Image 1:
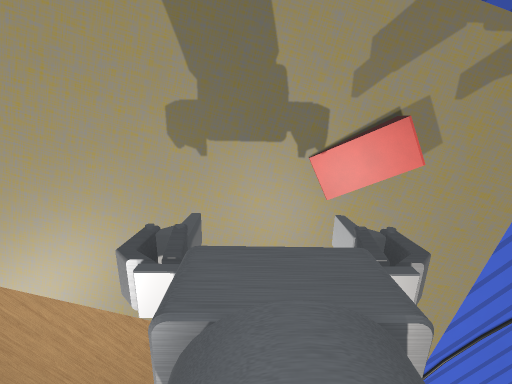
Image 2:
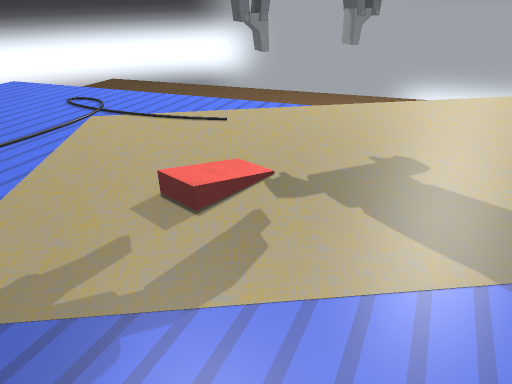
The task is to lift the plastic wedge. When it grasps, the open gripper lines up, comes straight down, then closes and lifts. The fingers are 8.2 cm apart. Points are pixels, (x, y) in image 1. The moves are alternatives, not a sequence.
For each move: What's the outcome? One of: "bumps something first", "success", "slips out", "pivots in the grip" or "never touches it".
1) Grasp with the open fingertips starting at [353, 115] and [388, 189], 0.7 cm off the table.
success
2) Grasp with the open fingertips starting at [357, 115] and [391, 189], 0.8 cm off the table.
success
